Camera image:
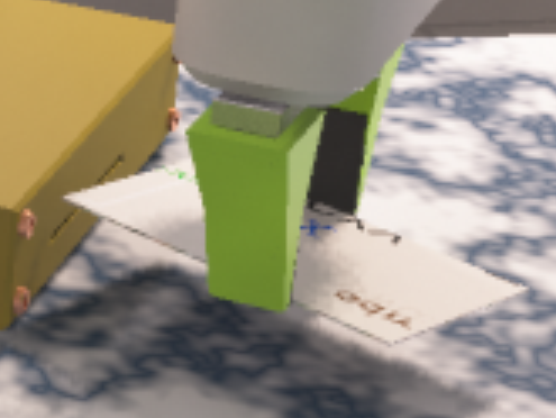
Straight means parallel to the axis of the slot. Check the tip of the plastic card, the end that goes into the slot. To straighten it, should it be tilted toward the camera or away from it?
Toward the camera

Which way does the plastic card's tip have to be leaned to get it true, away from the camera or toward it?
Toward

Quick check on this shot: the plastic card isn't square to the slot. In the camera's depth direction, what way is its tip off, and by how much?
Away from the camera, 19°

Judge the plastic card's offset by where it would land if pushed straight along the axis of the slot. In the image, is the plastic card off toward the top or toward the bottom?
Top

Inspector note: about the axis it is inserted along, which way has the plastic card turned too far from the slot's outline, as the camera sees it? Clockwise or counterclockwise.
clockwise

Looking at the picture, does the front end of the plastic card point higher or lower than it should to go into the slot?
higher

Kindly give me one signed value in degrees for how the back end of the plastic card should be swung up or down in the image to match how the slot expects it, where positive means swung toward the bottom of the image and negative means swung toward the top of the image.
-9°
